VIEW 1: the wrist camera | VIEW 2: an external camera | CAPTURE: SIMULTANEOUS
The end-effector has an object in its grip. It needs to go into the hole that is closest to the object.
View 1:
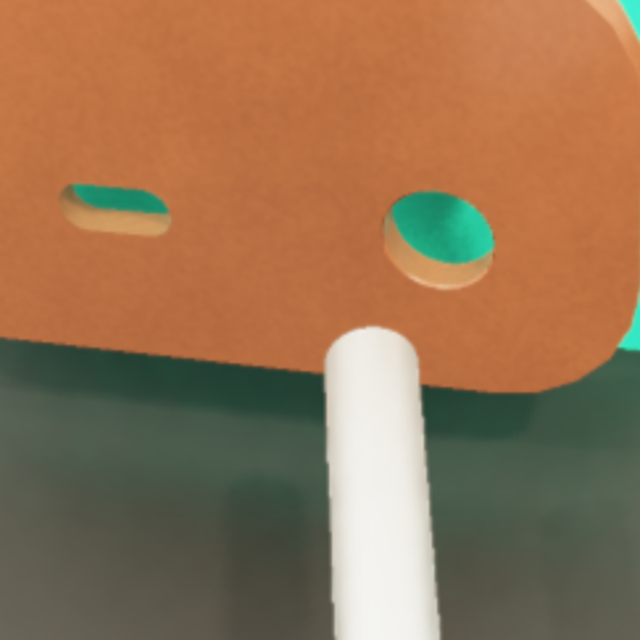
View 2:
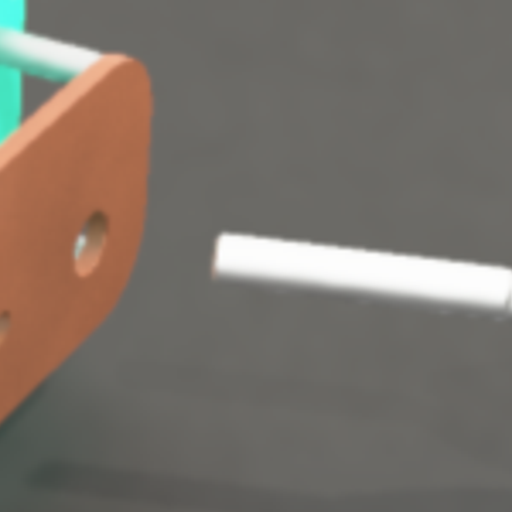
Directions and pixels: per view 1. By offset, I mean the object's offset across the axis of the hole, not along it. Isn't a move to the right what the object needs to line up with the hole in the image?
Yes
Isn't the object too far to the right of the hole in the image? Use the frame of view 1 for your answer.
No
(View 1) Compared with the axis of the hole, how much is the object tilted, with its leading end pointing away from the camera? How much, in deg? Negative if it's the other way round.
5.9
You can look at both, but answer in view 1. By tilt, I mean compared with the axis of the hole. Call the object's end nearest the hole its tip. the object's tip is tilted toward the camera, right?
no
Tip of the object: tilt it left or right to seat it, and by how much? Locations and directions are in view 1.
Right by 16.2°
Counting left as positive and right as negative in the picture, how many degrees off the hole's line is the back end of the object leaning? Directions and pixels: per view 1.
-16.2°
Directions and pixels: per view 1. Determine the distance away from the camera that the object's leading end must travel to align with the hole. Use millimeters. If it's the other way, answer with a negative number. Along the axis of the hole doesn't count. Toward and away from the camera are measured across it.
3
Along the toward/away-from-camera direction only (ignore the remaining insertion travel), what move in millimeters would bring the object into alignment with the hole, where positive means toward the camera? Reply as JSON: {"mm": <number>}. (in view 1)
{"mm": -3}
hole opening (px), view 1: (437, 240)
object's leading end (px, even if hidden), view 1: (370, 358)
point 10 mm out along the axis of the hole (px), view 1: (406, 320)
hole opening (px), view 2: (91, 242)
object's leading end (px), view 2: (215, 259)
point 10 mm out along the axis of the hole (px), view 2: (157, 262)
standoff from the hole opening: 19 mm
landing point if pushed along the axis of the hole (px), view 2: (91, 222)
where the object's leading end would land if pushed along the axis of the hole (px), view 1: (432, 205)
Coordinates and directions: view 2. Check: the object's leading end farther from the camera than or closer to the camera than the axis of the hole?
closer
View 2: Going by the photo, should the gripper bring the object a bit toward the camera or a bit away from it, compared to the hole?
A bit away from the camera, 2 mm.
